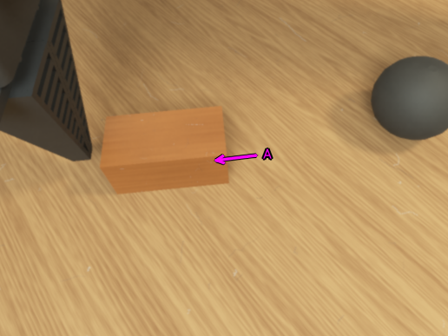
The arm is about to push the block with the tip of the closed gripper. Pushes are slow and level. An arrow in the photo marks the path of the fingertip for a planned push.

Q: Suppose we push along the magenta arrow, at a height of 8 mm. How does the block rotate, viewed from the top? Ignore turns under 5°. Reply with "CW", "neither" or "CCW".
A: neither
